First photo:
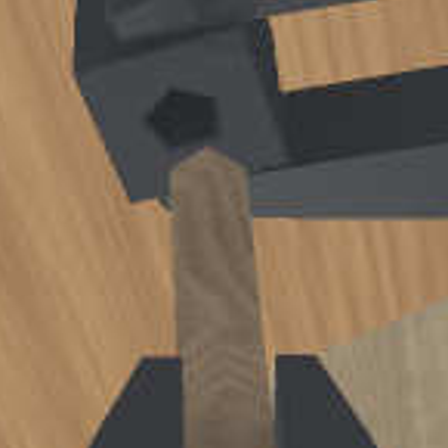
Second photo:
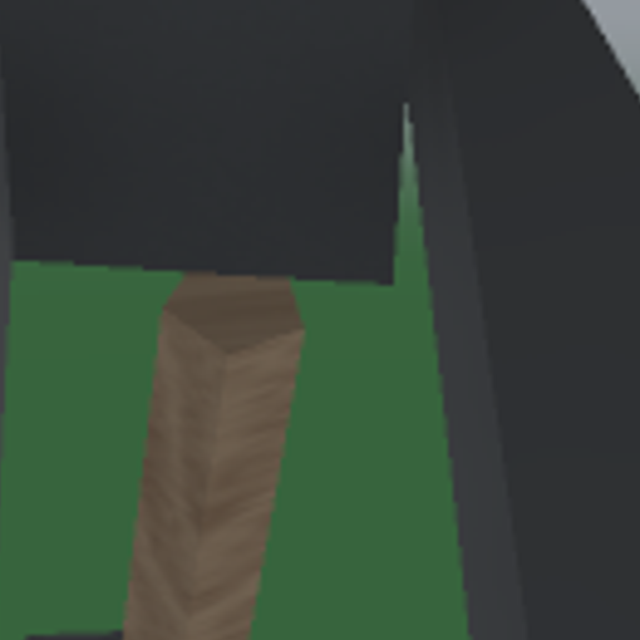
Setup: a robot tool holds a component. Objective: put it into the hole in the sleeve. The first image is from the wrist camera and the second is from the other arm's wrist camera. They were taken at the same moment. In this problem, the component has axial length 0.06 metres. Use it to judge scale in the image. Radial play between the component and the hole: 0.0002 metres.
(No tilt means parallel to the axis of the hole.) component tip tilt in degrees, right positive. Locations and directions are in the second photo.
6
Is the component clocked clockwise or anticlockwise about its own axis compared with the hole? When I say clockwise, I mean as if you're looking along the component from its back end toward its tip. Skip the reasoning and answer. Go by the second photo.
Clockwise
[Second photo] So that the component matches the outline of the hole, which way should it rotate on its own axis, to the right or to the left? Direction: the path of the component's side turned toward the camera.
Left
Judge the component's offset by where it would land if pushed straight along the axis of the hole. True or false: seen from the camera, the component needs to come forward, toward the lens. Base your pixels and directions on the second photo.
False
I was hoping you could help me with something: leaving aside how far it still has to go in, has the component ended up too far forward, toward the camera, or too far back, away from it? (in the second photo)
forward
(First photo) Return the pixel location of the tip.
(207, 179)
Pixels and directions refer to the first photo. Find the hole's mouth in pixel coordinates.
(184, 120)
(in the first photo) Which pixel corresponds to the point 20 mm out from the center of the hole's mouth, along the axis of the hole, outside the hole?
(189, 225)
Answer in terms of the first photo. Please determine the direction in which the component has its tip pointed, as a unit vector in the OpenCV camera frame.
[-0.07, -0.63, 0.77]
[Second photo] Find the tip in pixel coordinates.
(235, 302)
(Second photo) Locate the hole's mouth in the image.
(217, 153)
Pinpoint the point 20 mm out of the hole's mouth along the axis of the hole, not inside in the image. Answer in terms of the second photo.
(216, 370)
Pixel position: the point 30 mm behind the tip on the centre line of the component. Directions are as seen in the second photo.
(192, 588)
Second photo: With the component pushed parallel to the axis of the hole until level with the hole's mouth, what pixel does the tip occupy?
(237, 178)
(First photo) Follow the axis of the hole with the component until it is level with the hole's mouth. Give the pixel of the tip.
(203, 124)
